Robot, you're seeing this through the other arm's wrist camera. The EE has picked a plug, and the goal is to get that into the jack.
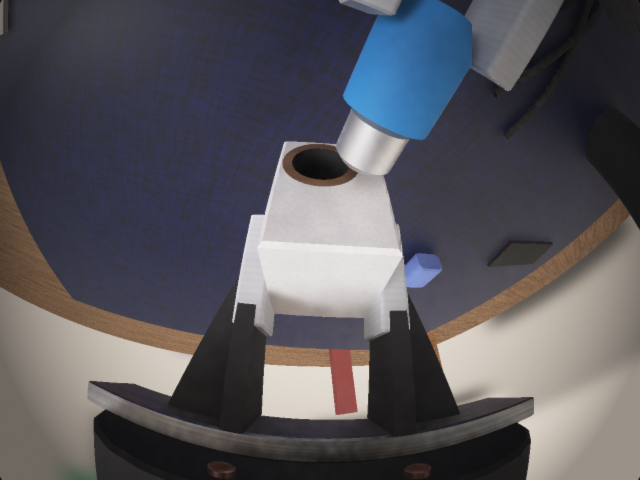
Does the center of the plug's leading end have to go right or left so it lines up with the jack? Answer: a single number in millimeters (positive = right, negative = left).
-9.5
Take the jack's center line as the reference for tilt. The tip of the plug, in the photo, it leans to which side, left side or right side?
left
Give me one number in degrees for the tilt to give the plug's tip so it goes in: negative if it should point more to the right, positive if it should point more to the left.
-14°
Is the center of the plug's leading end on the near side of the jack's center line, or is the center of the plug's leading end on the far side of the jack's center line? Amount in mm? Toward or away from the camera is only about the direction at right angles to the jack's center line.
near side, 1.6 mm
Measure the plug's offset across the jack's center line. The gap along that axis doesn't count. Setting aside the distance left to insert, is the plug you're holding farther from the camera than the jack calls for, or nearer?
Nearer
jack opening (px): (320, 162)
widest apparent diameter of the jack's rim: 57 px
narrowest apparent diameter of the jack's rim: 31 px
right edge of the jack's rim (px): (349, 166)
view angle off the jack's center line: 56°
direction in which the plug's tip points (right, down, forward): [-0.31, 0.58, 0.75]
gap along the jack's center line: 2.9 mm
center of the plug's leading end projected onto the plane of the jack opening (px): (358, 171)
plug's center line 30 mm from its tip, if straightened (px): (383, 34)
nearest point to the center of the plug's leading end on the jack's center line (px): (321, 153)
